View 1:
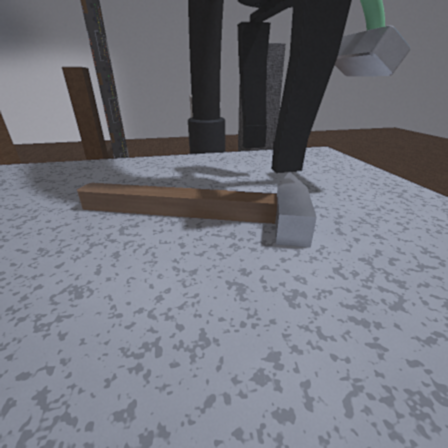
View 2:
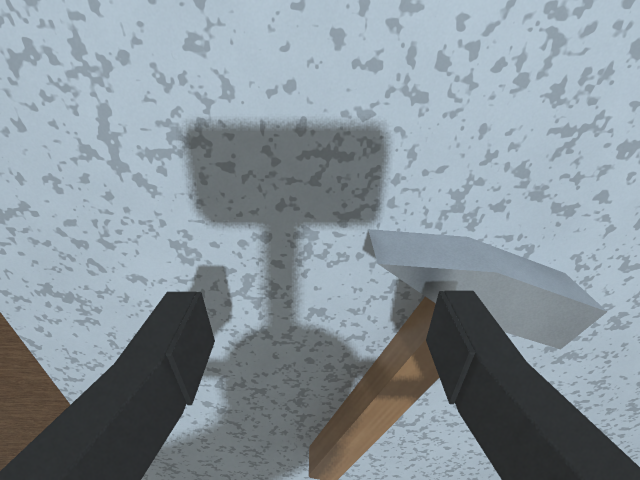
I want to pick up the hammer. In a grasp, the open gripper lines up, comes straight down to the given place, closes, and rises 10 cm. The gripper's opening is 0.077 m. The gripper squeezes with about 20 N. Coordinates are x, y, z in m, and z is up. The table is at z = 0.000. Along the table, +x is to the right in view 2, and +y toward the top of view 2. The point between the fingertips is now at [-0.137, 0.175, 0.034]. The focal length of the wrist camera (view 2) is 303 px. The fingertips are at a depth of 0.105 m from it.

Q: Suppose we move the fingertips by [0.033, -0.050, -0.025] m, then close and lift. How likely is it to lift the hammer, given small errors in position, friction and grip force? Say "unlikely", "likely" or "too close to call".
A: likely
